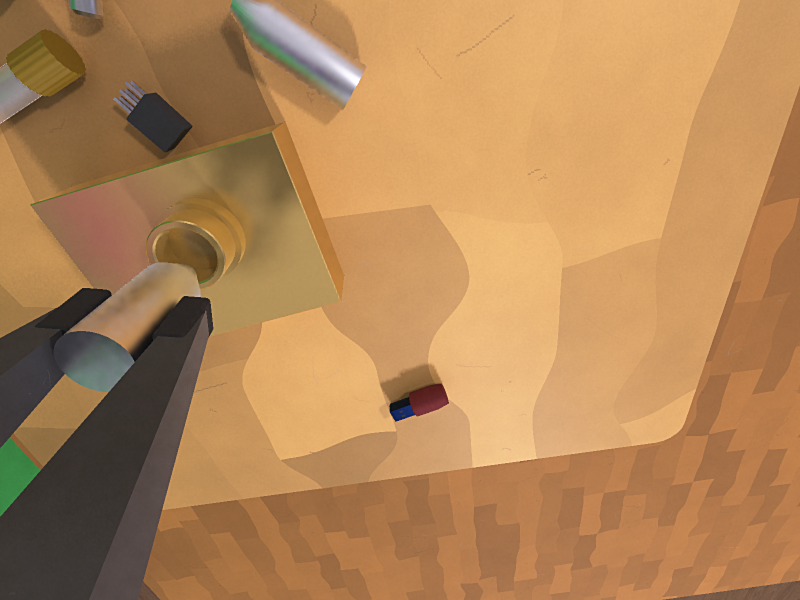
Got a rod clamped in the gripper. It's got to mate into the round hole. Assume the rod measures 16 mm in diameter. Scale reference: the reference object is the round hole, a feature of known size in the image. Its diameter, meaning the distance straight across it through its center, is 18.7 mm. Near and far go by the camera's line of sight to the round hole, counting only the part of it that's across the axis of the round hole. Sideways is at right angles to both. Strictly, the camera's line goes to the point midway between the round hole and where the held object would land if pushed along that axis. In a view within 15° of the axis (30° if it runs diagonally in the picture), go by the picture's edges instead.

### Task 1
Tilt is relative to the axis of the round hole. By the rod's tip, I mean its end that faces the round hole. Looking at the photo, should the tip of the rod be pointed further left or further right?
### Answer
It should be pointed further left.

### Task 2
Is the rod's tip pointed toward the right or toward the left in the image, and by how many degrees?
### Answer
Toward the right, 3°

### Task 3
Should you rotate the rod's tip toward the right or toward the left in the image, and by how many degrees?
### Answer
Toward the left, 3°

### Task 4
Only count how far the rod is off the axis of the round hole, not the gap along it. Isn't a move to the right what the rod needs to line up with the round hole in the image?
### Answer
No

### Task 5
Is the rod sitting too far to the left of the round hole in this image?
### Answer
No
